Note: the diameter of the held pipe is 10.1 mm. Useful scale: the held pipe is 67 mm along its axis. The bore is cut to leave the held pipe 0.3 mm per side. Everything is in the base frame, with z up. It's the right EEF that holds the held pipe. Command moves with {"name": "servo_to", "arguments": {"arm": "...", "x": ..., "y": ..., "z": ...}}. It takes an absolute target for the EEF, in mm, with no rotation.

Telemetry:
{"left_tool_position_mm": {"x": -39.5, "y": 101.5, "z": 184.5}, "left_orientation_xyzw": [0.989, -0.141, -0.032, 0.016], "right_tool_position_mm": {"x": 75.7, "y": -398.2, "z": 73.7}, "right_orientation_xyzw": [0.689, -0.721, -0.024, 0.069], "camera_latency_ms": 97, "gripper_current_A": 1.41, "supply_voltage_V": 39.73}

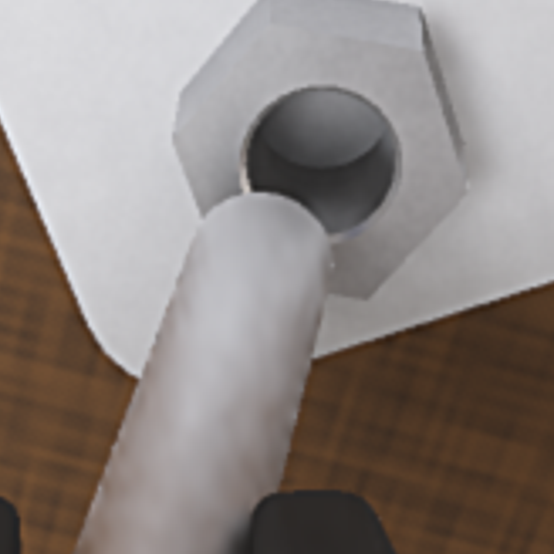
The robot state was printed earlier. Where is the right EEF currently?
{"x": 75.7, "y": -398.2, "z": 73.7}
